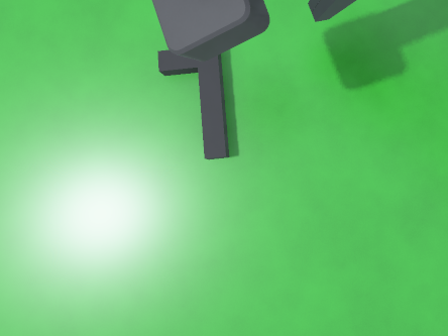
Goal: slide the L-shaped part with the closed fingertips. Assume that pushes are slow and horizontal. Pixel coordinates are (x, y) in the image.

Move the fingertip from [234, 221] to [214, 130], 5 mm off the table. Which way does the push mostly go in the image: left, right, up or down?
up

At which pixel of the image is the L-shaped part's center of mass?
[204, 92]

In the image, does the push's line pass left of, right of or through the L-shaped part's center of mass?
Through it

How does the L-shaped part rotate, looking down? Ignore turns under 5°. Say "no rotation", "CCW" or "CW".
no rotation
